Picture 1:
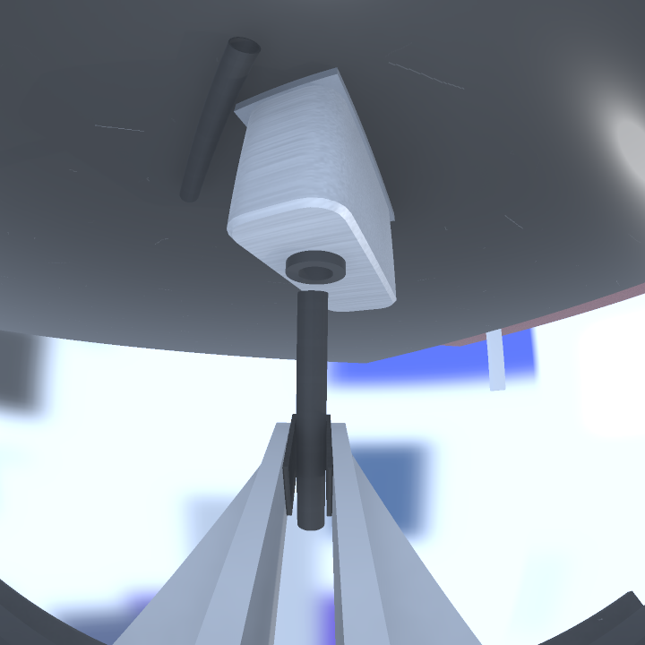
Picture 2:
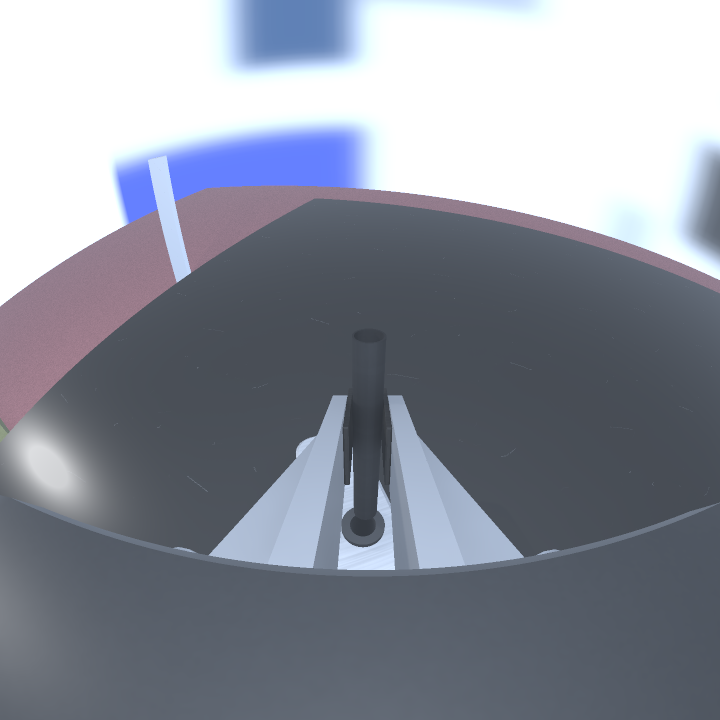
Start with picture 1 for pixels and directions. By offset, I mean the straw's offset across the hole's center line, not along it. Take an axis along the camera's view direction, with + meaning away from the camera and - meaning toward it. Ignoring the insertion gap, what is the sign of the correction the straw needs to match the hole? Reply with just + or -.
-
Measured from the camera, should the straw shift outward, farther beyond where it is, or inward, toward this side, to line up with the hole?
Inward
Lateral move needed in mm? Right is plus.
1 mm
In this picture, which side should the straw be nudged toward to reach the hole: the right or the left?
It should be nudged toward the right.
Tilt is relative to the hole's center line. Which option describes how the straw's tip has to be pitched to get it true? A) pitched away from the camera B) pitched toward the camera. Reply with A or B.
A
